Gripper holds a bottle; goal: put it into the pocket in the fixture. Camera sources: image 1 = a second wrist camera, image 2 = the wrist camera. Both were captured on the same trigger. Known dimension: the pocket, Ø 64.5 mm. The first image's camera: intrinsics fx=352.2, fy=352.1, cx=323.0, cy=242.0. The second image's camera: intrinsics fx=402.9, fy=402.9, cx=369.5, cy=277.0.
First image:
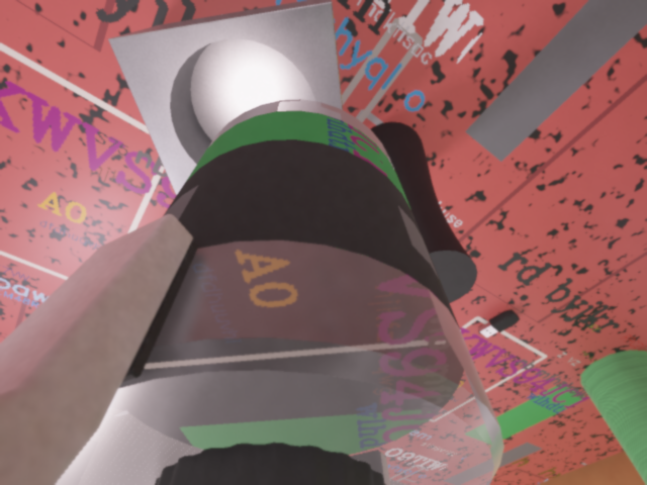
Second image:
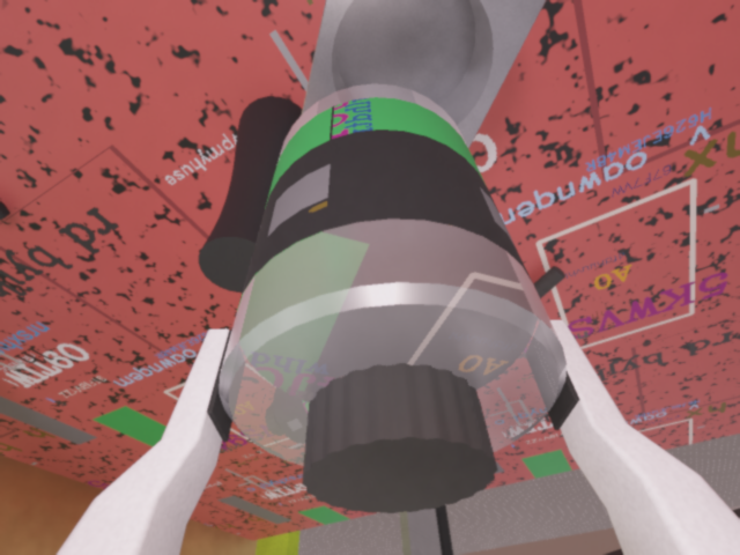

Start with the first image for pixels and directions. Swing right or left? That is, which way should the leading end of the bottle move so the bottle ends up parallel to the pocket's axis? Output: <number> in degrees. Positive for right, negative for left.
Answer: 0
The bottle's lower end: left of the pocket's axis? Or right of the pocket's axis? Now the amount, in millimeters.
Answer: right, 26 mm
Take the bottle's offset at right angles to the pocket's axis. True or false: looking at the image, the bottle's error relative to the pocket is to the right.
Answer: True
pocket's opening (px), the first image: (245, 122)
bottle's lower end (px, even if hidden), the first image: (299, 197)
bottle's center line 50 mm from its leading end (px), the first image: (289, 310)
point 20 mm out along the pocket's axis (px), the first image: (237, 139)
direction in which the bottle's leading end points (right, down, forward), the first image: [-0.01, -0.60, 0.80]
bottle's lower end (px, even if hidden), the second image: (373, 180)
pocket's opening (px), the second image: (412, 67)
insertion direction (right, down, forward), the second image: [-0.04, -0.68, 0.73]
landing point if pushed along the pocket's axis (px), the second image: (368, 117)
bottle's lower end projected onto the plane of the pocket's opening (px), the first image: (304, 138)
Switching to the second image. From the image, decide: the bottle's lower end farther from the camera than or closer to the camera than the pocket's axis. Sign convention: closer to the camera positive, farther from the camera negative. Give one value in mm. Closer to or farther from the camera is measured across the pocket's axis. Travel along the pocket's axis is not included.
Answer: -15
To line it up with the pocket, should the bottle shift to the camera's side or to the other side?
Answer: the camera's side
